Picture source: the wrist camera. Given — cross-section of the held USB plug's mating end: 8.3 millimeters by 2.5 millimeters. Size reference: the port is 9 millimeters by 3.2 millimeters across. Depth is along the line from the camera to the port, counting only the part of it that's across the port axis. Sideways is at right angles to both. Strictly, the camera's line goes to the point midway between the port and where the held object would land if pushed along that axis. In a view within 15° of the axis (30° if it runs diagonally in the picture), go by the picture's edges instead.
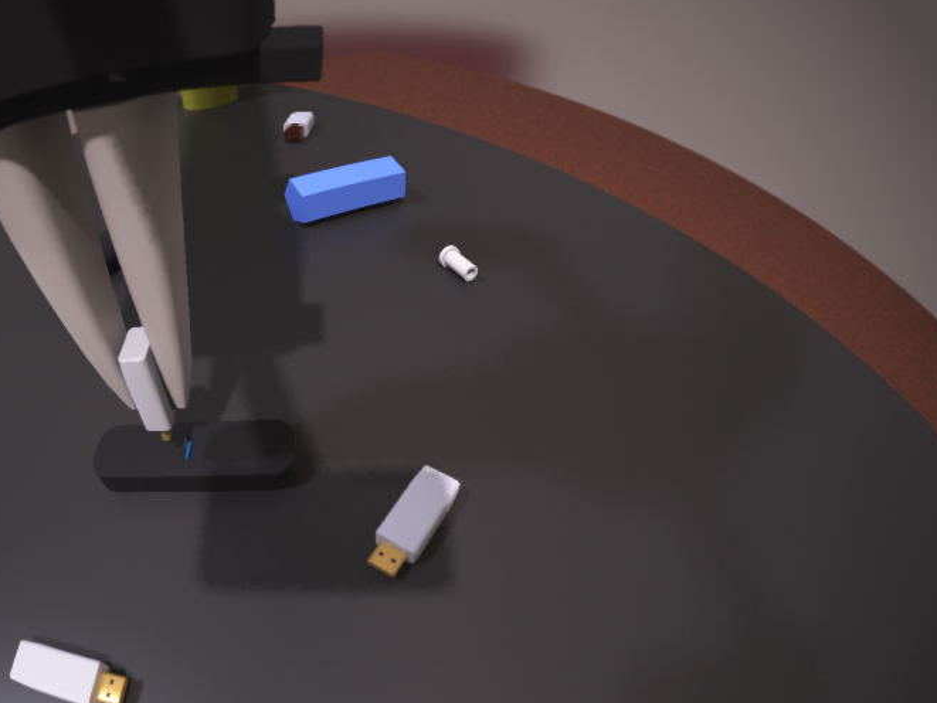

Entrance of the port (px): (187, 447)
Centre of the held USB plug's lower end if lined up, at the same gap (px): (176, 421)
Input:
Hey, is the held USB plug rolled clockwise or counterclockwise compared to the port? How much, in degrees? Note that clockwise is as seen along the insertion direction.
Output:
0°
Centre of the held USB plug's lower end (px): (169, 429)
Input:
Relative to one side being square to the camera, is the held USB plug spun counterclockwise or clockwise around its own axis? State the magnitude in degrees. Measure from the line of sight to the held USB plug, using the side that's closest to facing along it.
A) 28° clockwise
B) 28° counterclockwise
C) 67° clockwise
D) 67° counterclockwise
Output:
A
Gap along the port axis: 12.1 mm
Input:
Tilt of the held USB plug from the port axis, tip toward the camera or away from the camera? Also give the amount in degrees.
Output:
3° away
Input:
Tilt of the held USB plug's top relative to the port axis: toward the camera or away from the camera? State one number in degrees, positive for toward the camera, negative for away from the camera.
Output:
3
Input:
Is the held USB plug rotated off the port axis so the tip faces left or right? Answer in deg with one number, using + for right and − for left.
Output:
-1
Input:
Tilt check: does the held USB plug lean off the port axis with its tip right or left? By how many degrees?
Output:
1° left
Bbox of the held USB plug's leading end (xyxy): [163, 418, 175, 441]
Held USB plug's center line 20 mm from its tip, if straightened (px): (147, 379)
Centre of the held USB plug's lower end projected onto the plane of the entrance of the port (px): (180, 455)
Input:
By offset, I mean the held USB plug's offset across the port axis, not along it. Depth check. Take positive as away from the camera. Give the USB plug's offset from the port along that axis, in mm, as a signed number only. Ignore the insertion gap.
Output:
-1.6
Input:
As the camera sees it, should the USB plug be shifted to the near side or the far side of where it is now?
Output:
the far side
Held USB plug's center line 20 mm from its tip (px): (150, 380)
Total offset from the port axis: 3.3 mm
